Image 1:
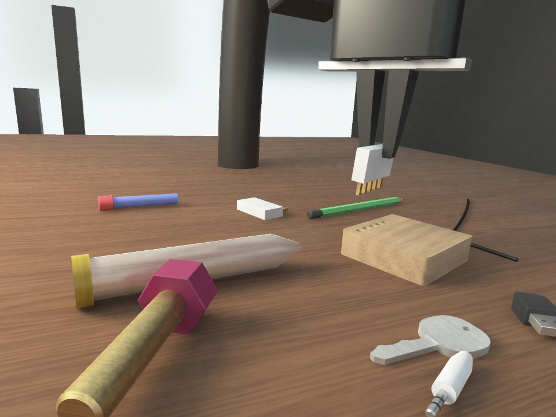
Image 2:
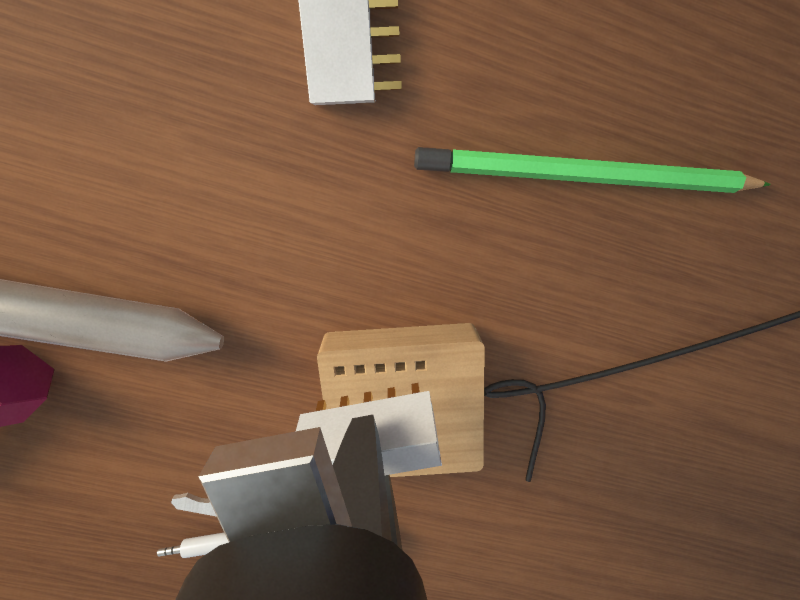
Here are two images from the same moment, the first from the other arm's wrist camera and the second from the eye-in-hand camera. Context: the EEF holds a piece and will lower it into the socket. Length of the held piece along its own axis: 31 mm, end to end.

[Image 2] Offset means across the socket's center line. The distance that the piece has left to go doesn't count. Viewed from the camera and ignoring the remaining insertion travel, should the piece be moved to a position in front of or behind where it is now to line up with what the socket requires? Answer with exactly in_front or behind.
behind

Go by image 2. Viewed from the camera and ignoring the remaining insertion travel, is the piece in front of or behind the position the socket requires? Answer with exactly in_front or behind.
in_front

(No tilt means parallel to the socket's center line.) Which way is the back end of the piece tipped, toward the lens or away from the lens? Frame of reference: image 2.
Away from the lens

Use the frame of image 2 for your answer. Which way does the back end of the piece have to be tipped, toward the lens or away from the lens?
Toward the lens

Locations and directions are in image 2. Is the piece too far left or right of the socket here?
left

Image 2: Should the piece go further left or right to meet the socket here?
right

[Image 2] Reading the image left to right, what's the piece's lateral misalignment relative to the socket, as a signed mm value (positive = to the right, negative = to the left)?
-4 mm

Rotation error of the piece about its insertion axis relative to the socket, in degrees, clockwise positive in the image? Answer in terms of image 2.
-8

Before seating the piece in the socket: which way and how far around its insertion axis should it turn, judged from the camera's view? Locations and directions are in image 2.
clockwise 8°

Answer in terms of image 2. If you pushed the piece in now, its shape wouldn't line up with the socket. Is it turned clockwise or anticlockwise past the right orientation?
It's turned anticlockwise past it.
